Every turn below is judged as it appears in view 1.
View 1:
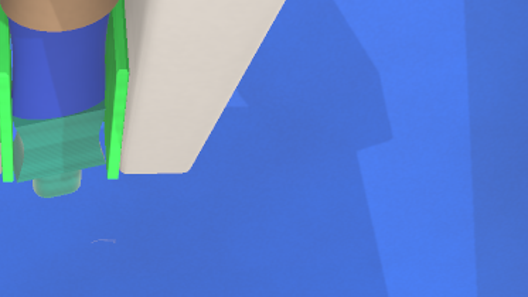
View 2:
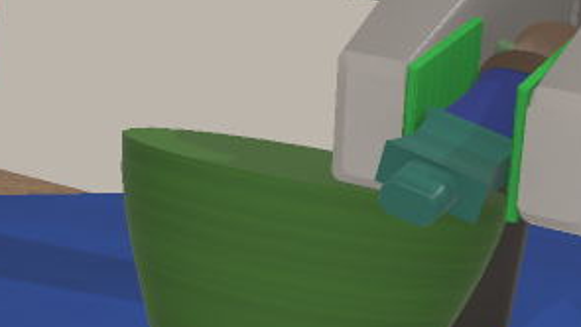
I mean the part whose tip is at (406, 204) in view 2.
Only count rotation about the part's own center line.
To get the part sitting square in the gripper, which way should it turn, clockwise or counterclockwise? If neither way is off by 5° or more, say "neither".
Clockwise
